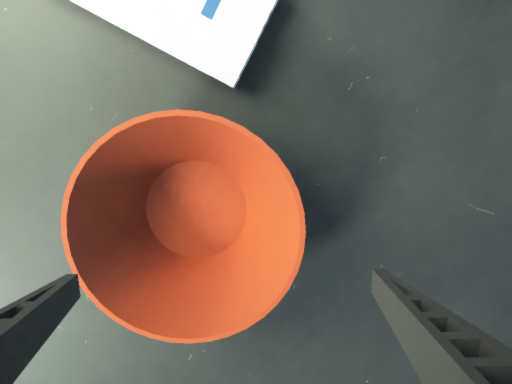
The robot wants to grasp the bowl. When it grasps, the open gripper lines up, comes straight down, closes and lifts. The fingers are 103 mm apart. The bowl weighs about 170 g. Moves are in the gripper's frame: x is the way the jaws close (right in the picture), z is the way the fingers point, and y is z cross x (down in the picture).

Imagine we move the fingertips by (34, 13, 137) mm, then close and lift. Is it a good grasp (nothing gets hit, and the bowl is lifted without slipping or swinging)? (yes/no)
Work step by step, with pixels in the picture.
Open fingertips: (213, 215) and (361, 213)
Their height above the table: 40 mm
Way in: clear.
The fingers overlap it by 23 mm from their tips.
Width at the pads: 18 mm
Once gripped, the pads press on it about 15° from head-on.
Weight: about 170 g
Center of mass: (192, 218), 70 mm horizontally from the middle of where it's gripped
That's more twist than the pads can resist.
Answer: no

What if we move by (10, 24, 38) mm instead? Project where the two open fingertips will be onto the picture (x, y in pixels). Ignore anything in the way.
(142, 295) and (366, 291)

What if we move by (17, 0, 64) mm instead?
(167, 229) and (368, 226)
